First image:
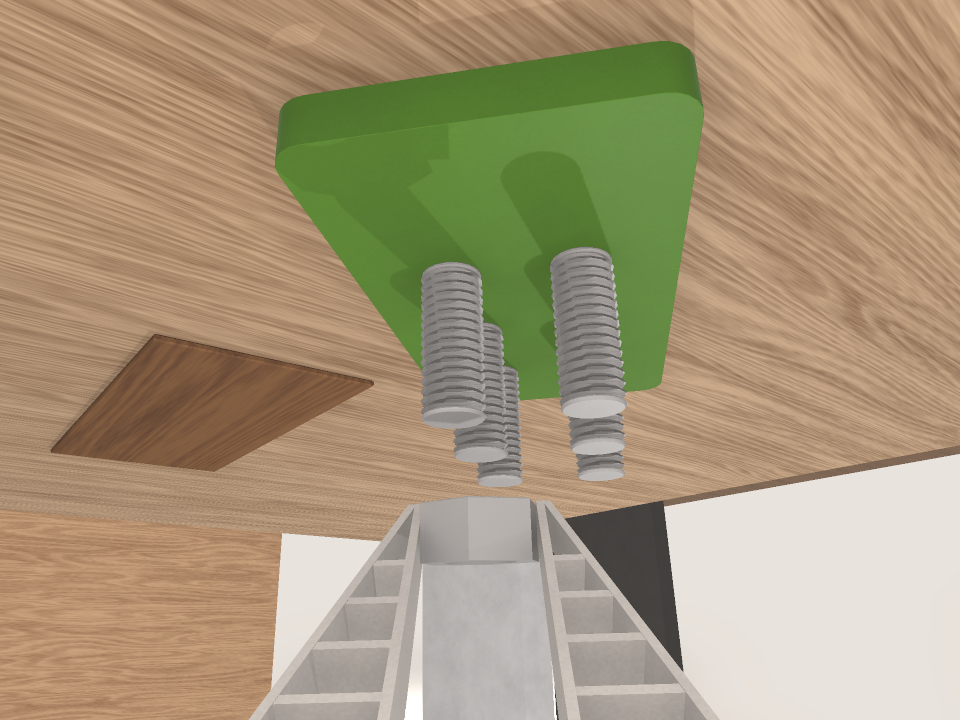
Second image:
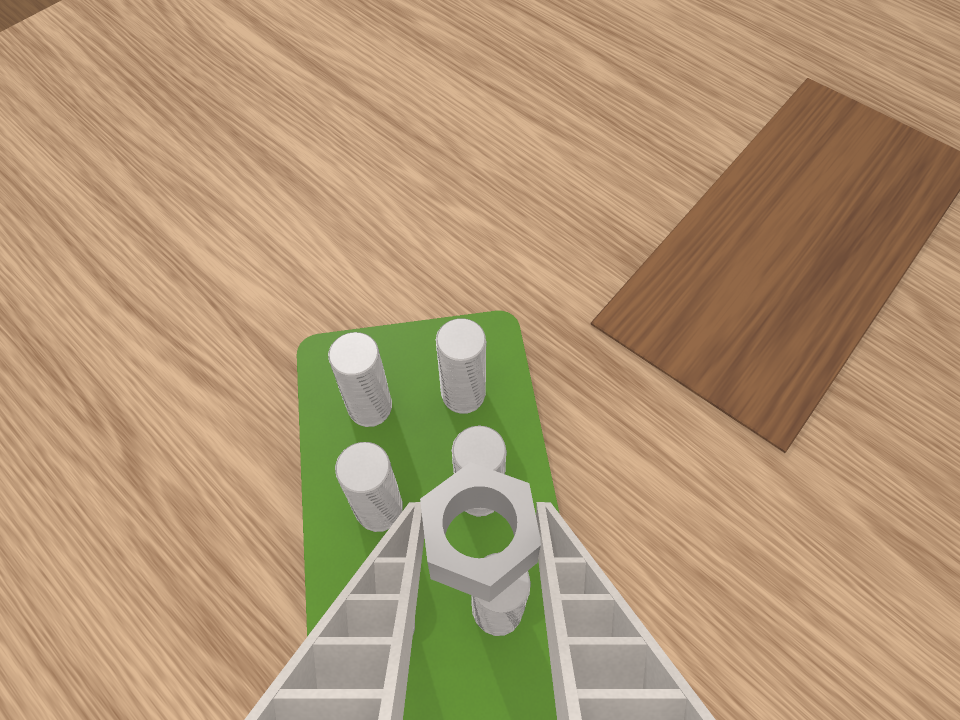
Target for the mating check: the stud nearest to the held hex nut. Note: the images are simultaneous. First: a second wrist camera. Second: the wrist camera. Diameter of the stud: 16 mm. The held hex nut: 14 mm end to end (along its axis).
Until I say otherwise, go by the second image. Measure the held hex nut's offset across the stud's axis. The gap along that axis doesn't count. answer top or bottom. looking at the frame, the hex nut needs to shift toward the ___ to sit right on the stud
bottom
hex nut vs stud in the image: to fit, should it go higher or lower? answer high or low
low
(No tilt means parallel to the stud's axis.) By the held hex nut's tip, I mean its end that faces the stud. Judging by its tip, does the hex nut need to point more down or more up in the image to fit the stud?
up
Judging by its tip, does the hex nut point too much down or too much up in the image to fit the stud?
down
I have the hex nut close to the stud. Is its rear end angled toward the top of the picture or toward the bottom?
Top
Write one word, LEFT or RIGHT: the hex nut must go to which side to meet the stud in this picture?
RIGHT
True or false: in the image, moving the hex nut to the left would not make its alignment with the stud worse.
False
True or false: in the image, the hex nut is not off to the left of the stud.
False
